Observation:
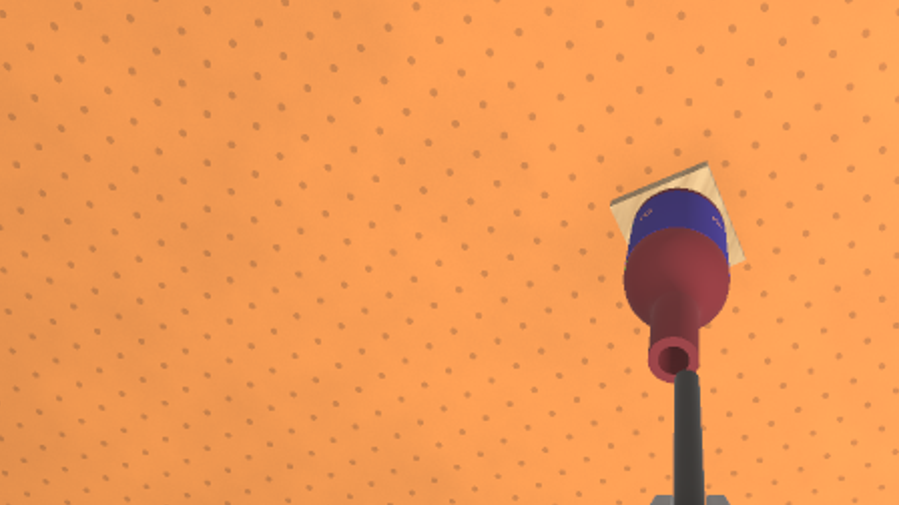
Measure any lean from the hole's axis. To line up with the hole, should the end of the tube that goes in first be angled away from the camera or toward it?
toward
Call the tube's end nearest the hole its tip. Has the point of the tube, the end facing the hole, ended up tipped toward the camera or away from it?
Away from it
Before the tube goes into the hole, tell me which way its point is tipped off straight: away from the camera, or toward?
Away
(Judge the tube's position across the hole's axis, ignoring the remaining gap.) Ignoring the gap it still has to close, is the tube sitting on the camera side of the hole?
Yes
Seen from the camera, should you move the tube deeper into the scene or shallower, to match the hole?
Deeper
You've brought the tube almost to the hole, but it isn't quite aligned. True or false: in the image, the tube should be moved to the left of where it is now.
True
